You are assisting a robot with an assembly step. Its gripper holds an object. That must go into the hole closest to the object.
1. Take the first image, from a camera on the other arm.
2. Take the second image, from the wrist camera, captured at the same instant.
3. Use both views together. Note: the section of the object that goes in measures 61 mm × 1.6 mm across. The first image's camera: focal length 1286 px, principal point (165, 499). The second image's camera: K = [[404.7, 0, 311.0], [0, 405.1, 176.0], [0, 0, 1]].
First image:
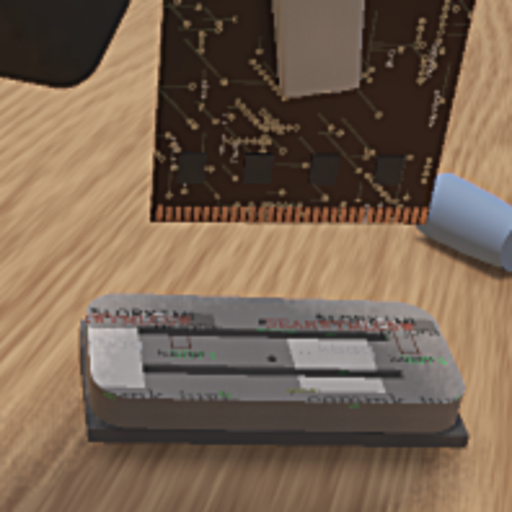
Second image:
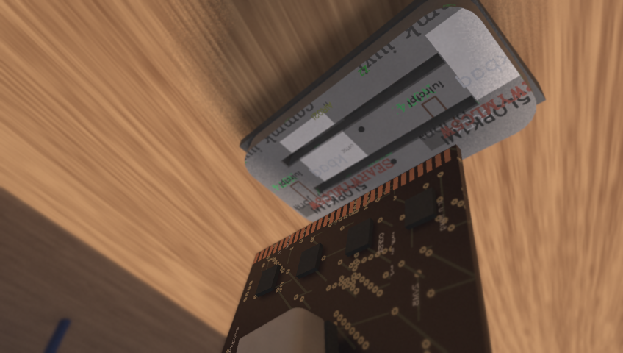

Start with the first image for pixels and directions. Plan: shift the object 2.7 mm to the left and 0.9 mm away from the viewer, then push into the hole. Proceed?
No. That move goes the wrong way. Move the object 2.7 mm to the right and 0.9 mm away from the viewer. Then slide it straight in.
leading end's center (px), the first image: (289, 221)
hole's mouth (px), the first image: (275, 371)
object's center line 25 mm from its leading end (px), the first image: (304, 113)
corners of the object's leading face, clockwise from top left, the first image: (153, 218), (420, 221), (421, 224), (154, 222)
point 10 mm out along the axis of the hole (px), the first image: (281, 335)
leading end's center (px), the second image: (340, 210)
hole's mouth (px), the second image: (351, 118)
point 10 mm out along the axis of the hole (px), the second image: (347, 138)
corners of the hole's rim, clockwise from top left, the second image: (281, 161), (437, 53), (444, 62), (287, 166)
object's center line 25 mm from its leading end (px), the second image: (323, 305)
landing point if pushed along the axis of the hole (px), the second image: (357, 113)
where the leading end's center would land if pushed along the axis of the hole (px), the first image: (263, 371)
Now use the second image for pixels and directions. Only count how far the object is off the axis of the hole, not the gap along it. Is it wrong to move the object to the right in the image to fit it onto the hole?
Yes
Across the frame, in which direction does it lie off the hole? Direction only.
right
